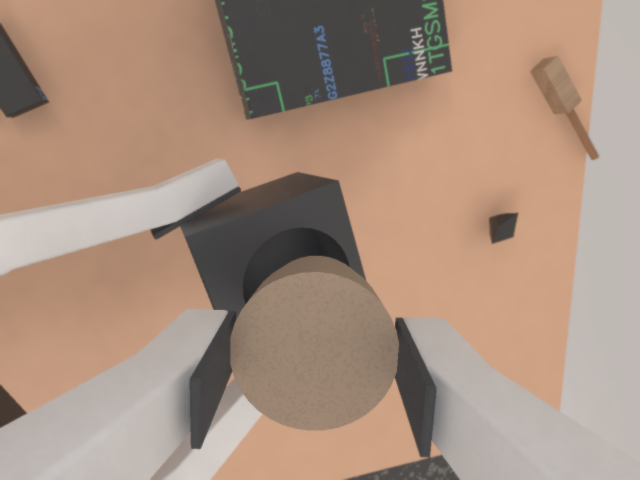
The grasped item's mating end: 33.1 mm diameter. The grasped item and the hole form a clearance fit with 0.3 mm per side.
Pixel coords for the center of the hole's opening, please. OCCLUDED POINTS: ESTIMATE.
[299, 283]
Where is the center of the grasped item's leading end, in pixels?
[316, 306]
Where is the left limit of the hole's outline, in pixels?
[242, 289]
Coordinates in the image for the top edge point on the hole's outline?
[298, 227]
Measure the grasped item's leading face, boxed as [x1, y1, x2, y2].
[263, 256, 368, 355]
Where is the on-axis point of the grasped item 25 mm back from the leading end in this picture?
[314, 345]
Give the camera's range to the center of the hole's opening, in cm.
13.7 cm
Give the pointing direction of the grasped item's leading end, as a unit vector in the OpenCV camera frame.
[0.00, -0.19, 0.98]
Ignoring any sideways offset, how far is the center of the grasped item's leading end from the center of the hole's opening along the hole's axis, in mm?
14.9 mm
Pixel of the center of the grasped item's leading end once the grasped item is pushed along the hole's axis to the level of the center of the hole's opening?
[299, 290]
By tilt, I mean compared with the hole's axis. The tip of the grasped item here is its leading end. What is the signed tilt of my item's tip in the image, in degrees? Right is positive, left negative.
21°
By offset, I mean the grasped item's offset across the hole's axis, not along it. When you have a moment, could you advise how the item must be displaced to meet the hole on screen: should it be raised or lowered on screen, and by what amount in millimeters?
Raised, 2.2 mm
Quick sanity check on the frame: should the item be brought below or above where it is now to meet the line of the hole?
Above
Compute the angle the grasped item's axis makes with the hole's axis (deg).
21°
